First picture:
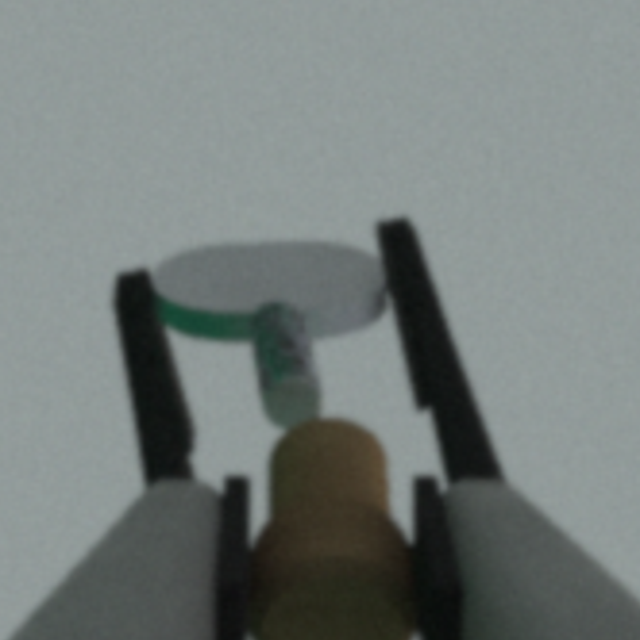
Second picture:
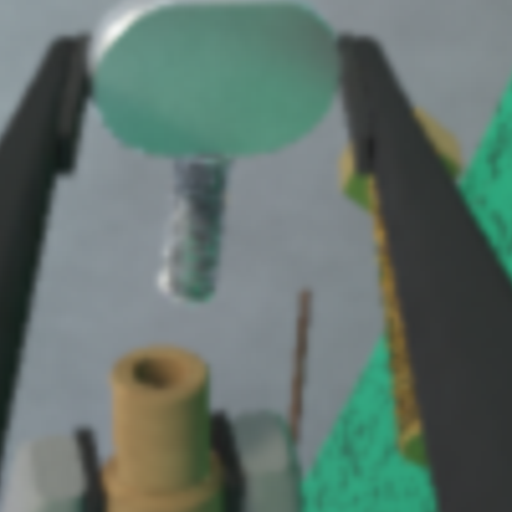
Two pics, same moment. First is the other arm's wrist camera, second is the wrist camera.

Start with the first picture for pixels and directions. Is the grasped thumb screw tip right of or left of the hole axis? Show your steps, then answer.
Leading end at [293, 404], hole at [327, 464]
Gap along the axis ≈ 10.6 mm
Pushed straight in, it lands at [293, 468]
Its miss has a component of 34.0 px left
Scale that way ≈ 11.04 px/mm
Offset = 34.0 / 11.04 = 3.1 mm
=> left
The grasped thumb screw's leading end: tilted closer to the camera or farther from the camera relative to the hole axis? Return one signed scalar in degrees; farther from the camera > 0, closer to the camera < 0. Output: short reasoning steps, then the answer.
Leading end at [293, 404]
30 mm back along its center line: [267, 275]
If it were straight, that would be at [292, 252]
The difference has a component of 21.3 px farther from the camera
At about 8.1 px/mm, that's 21.3 / 8.1 = 2.6 mm
Its rear end leans asin(2.6 / 30) = 5° that way, so its leading end points closer to the camera
=> -5
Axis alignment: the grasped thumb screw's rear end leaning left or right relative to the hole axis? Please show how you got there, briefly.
Leading end at [293, 404]
30 mm back along its center line: [267, 275]
If it were straight, that would be at [292, 252]
The difference has a component of 26.0 px left
At about 9.34 px/mm, that's 26.0 / 9.34 = 2.8 mm
Its rear end leans asin(2.8 / 30) = 5° that way, so its leading end points right
=> left
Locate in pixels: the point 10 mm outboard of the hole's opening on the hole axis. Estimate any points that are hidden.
[326, 403]
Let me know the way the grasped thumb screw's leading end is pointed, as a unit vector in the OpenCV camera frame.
[0.09, 0.44, -0.89]
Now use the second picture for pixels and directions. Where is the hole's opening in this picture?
[160, 370]
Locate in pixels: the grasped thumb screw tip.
[188, 288]
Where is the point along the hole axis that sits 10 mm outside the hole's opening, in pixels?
[158, 294]
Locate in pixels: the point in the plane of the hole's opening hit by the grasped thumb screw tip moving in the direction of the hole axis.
[189, 369]
